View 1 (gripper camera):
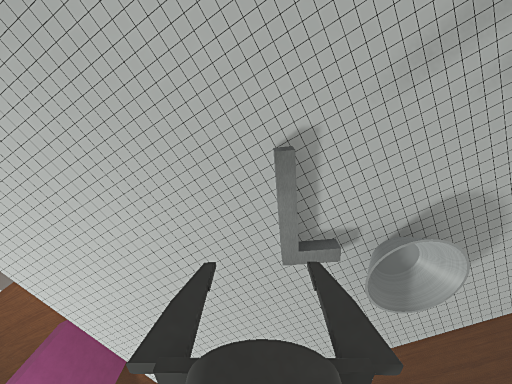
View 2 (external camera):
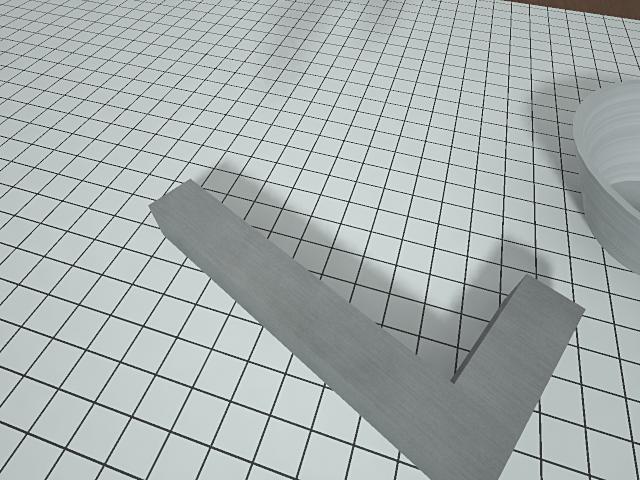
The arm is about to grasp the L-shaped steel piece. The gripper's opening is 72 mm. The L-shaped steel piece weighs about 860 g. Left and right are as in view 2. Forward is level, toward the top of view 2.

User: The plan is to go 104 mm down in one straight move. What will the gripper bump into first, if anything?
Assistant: The L-shaped steel piece
